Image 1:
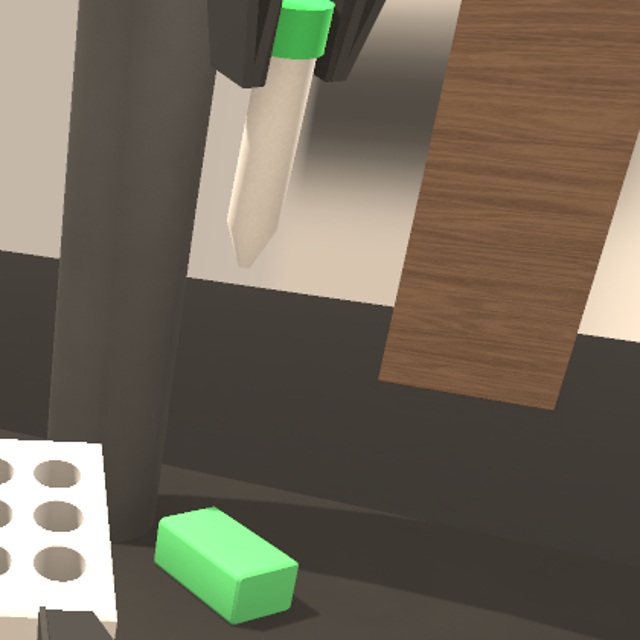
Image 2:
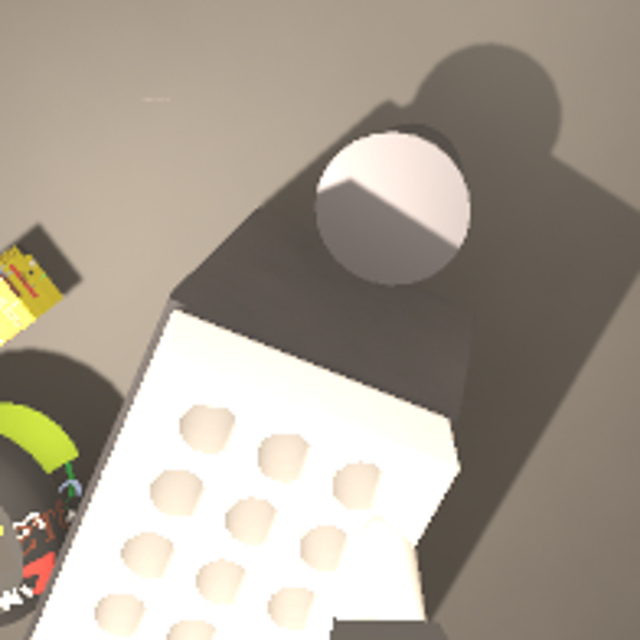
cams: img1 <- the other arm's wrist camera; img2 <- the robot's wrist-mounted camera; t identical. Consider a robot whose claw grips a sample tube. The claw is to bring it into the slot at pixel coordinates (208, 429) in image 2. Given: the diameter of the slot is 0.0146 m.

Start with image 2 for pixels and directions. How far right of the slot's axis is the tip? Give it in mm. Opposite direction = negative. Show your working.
Tip at [376, 522], slot at [208, 429]
Gap along the axis ≈ 79.9 mm
Pushed straight in, it lands at [358, 333]
Its miss has a component of 145.5 px right
Scale that way ≈ 4.2 px/mm
Offset = 145.5 / 4.2 = 34.6 mm
=> +34.6

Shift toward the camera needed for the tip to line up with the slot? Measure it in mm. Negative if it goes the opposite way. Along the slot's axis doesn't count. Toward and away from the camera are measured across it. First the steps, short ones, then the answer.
Image 2: tip at [376, 522], slot at [208, 429]
Image 1: tip at [244, 265], slot at [57, 472]
Let g be the gap along the axis, d the offset away from image 2's camera, and s the offset to the right in image 2
s ≈ 34.7 mm
In image 2 it looks 11.4 mm out along the axis: 0.49 g + 0.87 d - 0.11 s = 11.4
In image 1 it looks 52.4 mm out along the axis: 0.8 g - 0.25 d - 0.54 s = 52.4
Solving: g = 80.3 mm, d = -27.7 mm
=> -27.7
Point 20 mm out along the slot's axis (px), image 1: [62, 417]
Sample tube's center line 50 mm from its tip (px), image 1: [290, 39]
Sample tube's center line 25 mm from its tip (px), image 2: [385, 612]
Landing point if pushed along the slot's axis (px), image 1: [191, 525]
